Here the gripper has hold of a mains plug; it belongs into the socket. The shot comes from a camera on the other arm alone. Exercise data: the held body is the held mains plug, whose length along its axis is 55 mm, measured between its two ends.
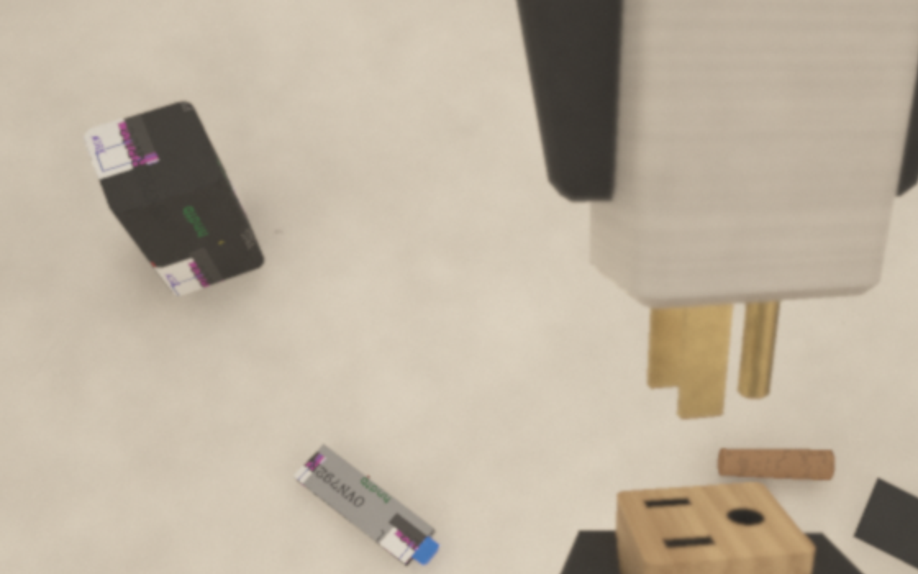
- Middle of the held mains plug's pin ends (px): (715,398)
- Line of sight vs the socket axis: 61.4°
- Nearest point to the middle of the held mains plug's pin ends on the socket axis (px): (720,398)
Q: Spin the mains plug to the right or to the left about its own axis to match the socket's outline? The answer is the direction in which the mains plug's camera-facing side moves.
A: Left
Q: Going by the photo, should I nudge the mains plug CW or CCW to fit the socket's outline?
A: Nudge it 5.8° CW.
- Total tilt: 0.0°
